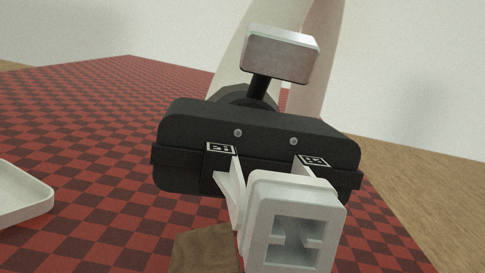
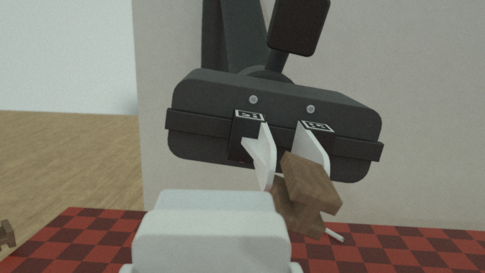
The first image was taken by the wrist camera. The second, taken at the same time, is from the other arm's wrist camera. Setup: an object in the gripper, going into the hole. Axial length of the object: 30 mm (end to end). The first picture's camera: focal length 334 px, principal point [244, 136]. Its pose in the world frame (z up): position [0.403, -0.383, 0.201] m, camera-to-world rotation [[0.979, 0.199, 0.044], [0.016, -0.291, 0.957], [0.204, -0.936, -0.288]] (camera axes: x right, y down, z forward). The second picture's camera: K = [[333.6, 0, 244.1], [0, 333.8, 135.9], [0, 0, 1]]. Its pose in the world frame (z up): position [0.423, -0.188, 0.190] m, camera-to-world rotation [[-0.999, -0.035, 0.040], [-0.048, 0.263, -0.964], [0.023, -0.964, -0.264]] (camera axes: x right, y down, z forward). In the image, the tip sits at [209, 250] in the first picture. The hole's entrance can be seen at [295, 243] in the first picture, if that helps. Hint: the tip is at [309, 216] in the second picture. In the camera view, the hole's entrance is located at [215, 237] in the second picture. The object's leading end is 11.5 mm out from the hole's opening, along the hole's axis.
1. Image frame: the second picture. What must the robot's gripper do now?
Swing the object's back end 5 deg to the far side, pivoting on its tip. Roll it 21 deg clockwise, as seen from its back end. Shift the object 31.1 mm left and 6.1 mm to the near side. Then slide it straight in.

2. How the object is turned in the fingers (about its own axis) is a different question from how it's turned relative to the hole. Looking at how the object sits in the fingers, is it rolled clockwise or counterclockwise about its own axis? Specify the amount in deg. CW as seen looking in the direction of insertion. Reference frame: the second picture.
Counterclockwise, 14 deg
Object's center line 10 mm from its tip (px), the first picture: [209, 267]
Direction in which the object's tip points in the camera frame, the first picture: [-0.10, -0.18, 0.98]
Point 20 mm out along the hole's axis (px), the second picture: [217, 204]
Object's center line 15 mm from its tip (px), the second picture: [301, 192]
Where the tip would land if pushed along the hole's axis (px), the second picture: [318, 237]
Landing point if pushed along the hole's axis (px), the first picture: [210, 231]
